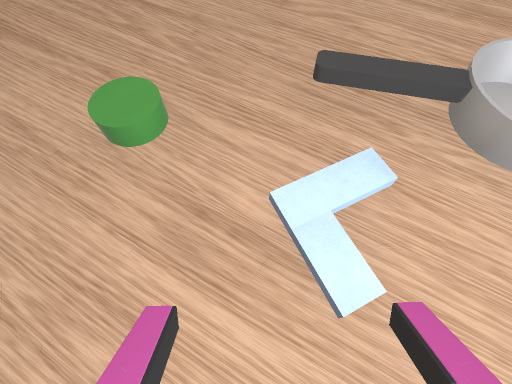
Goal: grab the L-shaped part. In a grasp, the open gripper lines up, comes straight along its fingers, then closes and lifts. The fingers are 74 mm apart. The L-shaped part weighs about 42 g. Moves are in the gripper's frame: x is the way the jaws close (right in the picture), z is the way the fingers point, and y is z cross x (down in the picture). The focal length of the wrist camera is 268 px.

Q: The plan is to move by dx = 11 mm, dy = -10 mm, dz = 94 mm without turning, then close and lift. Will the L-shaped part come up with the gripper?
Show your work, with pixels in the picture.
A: Open fingertips: (231, 202) and (341, 200)
Their height above the table: 11 mm
Way in: a finger hits the L-shaped part at (342, 204).
Answer: No.

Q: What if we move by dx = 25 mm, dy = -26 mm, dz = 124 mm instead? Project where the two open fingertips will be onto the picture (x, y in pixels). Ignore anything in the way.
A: (250, 169) and (347, 167)

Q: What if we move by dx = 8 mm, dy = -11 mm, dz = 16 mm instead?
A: (206, 263) and (394, 261)

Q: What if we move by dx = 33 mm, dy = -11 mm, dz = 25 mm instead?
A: (268, 250) and (440, 247)

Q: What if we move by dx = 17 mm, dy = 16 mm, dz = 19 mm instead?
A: (233, 315) and (403, 313)

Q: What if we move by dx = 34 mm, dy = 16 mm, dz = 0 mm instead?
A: (276, 352) and (477, 349)
